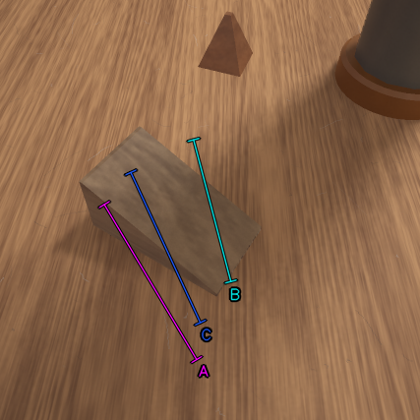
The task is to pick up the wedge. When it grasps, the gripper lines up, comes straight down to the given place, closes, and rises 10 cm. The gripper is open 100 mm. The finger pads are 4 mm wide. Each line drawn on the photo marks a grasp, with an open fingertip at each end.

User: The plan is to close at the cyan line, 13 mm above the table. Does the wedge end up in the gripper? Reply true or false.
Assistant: false
